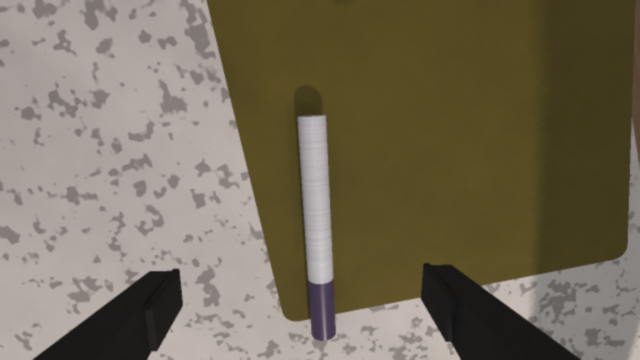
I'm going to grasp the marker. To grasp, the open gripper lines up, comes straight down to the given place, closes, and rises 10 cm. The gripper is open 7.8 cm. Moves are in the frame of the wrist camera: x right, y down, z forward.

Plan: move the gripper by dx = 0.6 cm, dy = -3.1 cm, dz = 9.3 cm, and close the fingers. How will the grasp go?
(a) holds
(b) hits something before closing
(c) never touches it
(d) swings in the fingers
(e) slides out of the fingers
a
